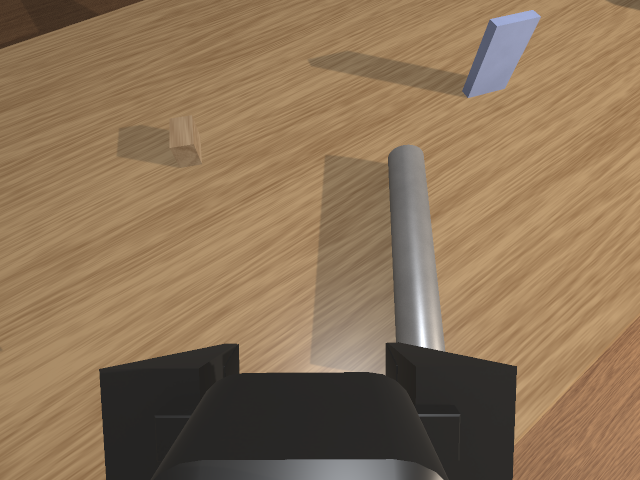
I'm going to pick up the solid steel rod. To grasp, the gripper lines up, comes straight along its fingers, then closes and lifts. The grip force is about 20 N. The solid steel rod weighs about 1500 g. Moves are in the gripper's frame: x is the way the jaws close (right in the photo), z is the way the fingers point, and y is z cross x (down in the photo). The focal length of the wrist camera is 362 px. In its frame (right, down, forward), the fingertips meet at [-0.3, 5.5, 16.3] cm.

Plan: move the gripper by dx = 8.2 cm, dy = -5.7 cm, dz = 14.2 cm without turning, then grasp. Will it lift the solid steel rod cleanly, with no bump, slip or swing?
No

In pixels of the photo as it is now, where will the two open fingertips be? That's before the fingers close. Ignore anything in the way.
[374, 222] and [454, 221]

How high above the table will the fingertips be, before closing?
3.5 cm

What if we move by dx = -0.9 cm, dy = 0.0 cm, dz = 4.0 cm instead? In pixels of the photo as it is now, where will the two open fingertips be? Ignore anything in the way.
[240, 332] and [357, 331]

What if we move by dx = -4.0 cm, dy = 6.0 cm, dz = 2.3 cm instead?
[177, 453] and [301, 452]

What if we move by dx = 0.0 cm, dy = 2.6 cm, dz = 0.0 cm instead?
[240, 415] and [385, 415]

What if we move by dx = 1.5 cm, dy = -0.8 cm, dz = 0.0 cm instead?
[271, 342] and [417, 341]
